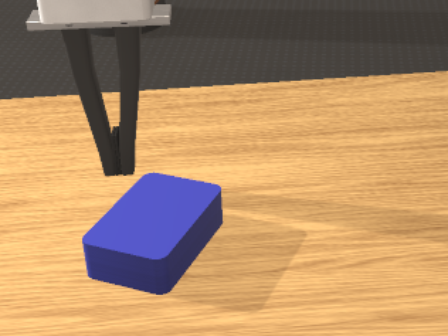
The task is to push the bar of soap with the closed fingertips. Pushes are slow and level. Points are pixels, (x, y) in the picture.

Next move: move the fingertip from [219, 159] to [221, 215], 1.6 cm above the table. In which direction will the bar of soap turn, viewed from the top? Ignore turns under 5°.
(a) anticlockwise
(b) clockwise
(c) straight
b
